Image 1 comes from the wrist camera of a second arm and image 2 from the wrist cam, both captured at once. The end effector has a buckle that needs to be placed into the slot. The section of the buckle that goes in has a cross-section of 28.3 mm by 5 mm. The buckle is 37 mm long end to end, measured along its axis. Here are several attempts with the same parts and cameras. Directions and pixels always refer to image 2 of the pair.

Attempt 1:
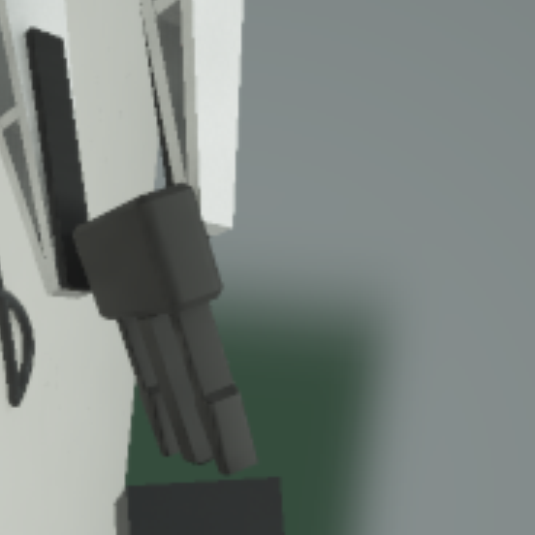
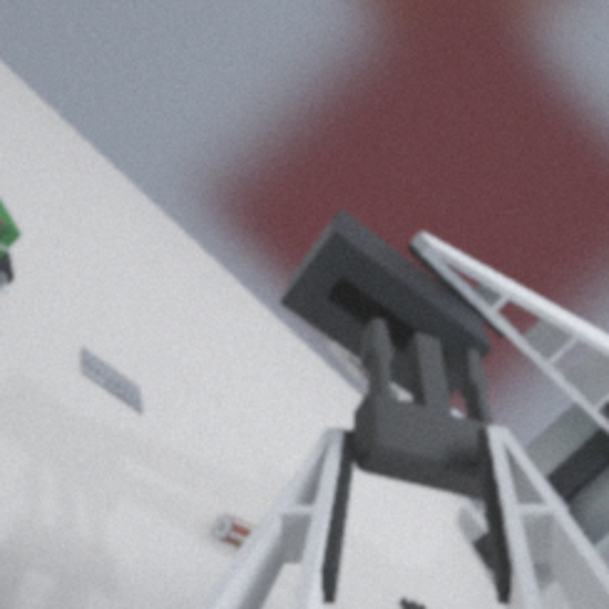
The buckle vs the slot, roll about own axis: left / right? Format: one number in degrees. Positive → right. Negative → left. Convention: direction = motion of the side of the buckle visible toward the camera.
-12

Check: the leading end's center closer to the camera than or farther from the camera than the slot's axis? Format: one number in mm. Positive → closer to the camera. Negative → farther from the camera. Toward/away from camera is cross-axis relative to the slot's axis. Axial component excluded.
-3.0

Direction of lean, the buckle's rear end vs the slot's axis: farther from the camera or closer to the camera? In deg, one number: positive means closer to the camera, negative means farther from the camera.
-24

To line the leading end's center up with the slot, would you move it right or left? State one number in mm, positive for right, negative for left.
-7.0

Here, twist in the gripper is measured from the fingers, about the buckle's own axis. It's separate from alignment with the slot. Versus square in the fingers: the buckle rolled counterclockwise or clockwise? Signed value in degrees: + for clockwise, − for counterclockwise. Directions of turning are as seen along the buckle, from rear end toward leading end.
+28
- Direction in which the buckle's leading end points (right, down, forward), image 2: [-0.09, -0.70, 0.71]

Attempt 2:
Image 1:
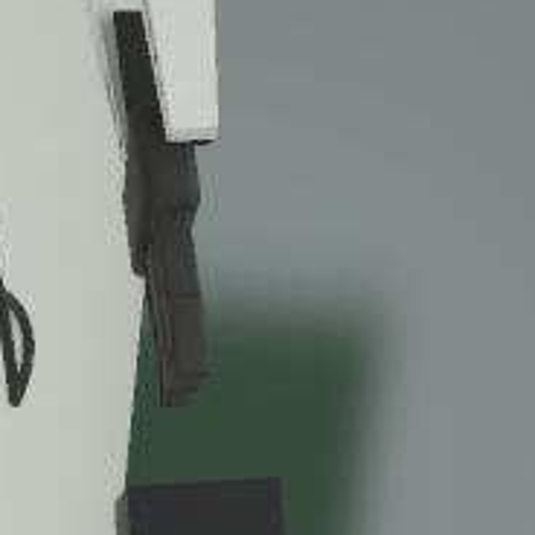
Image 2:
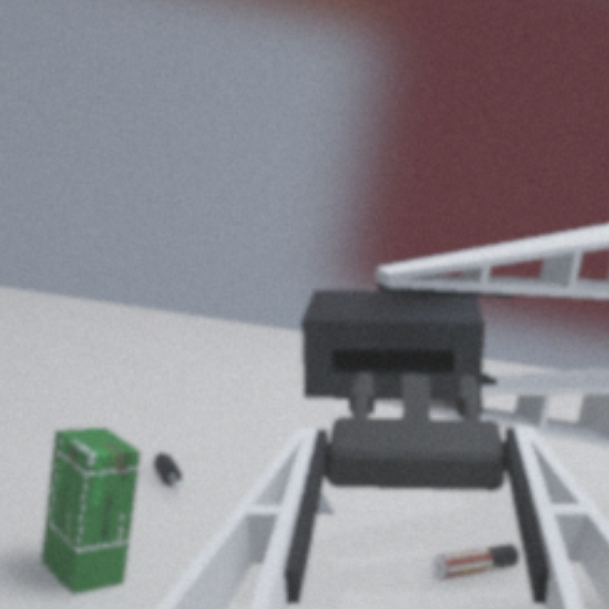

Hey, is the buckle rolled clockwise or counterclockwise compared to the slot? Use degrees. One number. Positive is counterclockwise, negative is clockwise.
0

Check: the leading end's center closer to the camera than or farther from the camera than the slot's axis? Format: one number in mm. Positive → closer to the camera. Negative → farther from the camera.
+0.2

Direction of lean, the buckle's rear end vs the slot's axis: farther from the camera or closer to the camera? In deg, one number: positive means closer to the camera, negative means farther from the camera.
-4

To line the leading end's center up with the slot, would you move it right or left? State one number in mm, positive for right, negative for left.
-5.2

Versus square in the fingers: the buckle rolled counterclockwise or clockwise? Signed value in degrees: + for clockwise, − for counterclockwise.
+2
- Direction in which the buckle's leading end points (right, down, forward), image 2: [0.00, -0.41, 0.91]

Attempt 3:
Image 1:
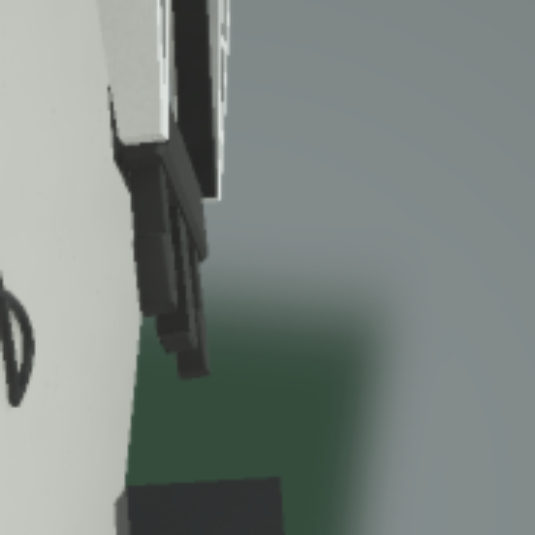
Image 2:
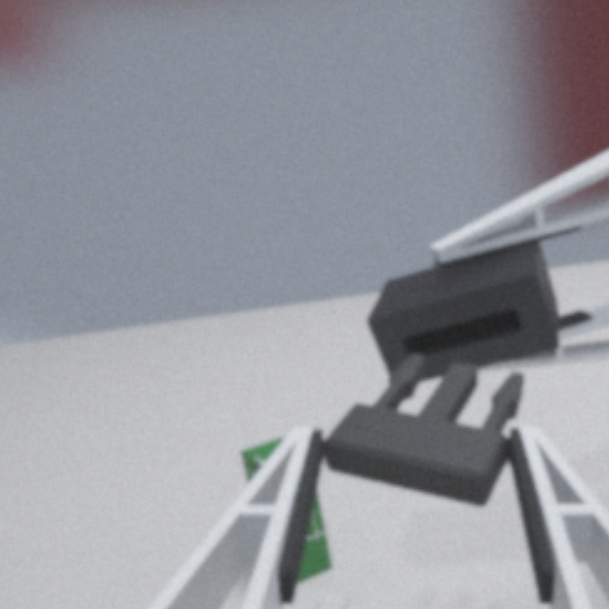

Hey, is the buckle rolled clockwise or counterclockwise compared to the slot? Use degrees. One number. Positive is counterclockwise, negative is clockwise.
-19

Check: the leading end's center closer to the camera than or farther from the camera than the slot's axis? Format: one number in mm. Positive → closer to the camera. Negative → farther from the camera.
+1.8

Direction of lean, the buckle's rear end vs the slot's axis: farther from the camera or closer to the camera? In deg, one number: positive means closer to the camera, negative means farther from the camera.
-7

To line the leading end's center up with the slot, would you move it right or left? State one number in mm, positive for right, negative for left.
-3.1

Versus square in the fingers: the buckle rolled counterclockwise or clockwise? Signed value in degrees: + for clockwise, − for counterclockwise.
-2
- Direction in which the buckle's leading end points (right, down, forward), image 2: [0.38, -0.49, 0.78]
